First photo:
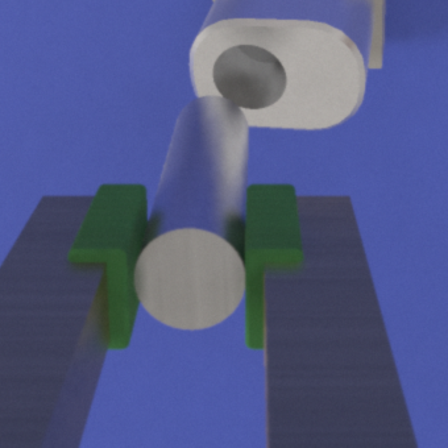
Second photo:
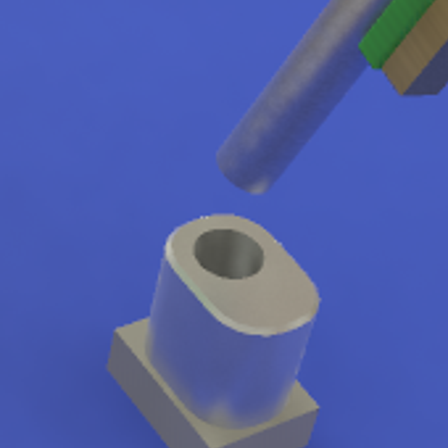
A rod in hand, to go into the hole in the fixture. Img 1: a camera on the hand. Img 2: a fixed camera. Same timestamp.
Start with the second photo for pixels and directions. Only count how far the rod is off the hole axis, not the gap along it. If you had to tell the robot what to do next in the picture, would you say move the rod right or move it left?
I'd say move it right.
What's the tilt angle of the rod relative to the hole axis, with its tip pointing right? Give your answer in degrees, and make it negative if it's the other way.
-19
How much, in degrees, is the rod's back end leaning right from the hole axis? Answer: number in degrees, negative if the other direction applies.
+19
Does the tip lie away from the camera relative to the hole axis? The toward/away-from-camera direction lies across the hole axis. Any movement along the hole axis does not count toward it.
yes
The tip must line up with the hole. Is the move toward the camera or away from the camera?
toward
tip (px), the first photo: (212, 130)
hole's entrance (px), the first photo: (249, 77)
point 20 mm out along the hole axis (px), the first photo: (231, 128)
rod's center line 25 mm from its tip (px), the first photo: (205, 175)
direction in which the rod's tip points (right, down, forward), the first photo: [0.00, -0.25, 0.97]
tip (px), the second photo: (244, 169)
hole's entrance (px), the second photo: (228, 253)
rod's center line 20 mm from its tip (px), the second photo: (292, 107)
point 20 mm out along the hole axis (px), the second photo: (245, 189)
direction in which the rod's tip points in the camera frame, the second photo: [-0.44, 0.58, 0.68]
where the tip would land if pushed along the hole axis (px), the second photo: (225, 243)
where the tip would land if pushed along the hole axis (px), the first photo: (234, 72)
